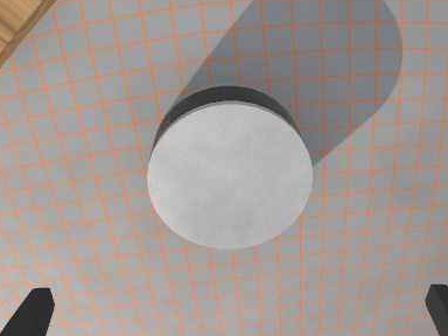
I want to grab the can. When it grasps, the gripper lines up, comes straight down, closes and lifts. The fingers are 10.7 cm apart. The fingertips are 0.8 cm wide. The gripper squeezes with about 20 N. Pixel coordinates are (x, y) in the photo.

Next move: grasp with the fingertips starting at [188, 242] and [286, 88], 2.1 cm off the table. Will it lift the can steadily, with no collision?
Yes
